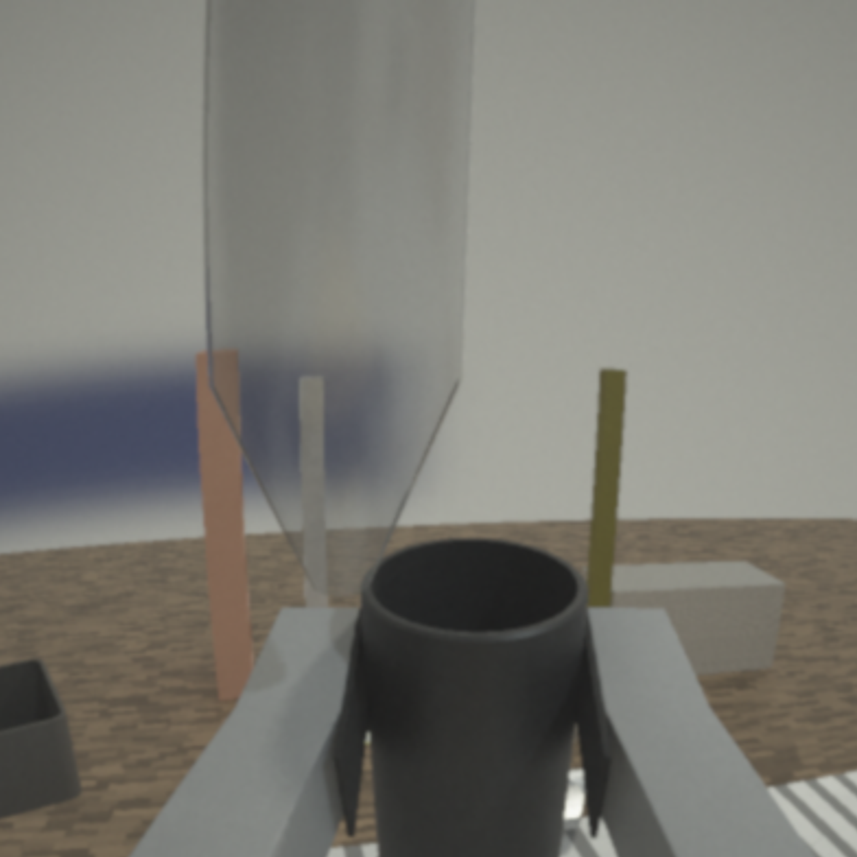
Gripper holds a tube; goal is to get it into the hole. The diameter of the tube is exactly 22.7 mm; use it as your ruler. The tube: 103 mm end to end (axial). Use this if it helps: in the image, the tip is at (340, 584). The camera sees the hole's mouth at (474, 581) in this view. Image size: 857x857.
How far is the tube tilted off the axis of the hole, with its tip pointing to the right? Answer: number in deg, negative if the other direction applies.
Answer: -1
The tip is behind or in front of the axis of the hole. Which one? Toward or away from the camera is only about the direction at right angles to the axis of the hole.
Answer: In front
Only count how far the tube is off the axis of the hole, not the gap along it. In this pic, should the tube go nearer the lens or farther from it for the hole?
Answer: Farther
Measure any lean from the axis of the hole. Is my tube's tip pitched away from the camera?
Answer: No.
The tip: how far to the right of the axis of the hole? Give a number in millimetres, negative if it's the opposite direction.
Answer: -14
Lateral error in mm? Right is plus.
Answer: -14 mm
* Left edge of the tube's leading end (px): (312, 584)
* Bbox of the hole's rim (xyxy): [370, 539, 577, 632]
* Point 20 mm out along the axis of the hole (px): (477, 412)
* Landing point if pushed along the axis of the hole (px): (344, 642)
